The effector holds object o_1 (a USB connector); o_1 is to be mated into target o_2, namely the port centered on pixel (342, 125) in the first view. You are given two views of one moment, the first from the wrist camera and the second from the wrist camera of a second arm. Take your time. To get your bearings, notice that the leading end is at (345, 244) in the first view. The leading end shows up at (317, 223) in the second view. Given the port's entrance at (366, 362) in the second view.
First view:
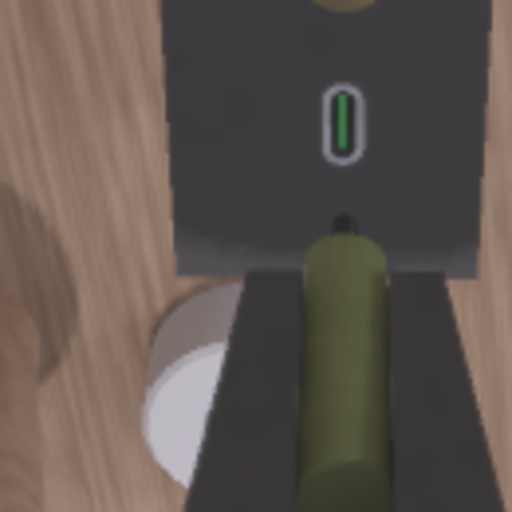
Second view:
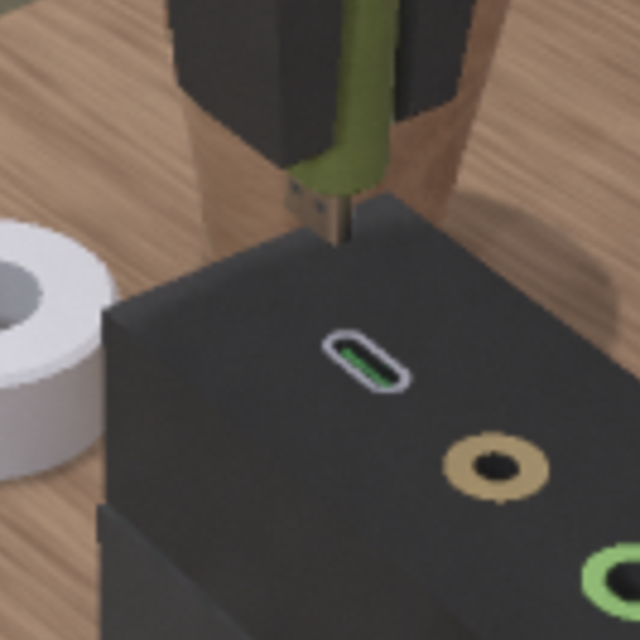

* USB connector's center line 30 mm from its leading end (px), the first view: (344, 442)
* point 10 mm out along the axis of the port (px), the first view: (342, 178)
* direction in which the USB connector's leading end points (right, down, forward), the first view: [0.01, -0.56, 0.83]
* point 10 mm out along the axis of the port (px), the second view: (371, 271)
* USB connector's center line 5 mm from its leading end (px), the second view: (319, 176)
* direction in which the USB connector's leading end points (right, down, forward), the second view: [0.01, 0.75, 0.66]
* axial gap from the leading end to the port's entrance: 11.0 mm
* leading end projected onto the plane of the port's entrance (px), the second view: (313, 322)
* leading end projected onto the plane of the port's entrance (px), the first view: (345, 183)
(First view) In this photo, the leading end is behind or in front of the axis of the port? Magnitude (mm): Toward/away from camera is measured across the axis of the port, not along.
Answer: behind, 7.6 mm
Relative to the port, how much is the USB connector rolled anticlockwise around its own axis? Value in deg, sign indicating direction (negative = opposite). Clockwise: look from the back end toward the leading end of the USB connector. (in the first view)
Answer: 0
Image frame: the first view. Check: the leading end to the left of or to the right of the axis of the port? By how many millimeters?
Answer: right, 0.3 mm
